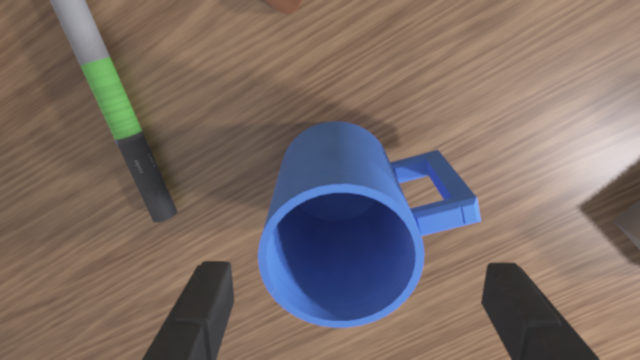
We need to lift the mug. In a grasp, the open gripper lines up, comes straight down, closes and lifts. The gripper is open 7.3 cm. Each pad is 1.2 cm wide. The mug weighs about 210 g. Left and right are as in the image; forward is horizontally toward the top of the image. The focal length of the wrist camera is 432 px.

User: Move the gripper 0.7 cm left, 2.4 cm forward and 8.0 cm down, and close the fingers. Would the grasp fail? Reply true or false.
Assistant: true
